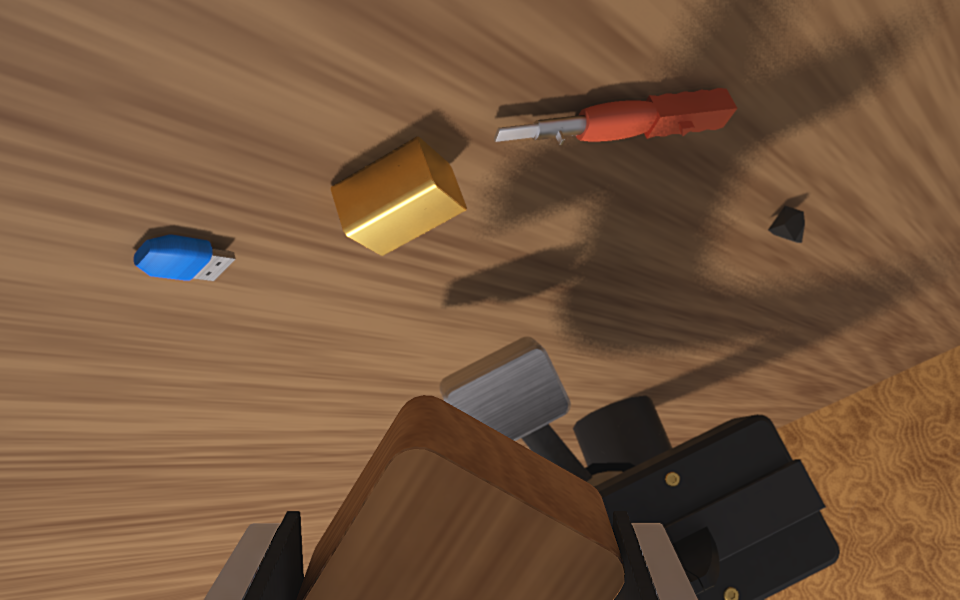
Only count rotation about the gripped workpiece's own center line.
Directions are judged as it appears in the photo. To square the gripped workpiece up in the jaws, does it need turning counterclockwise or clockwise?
Counterclockwise
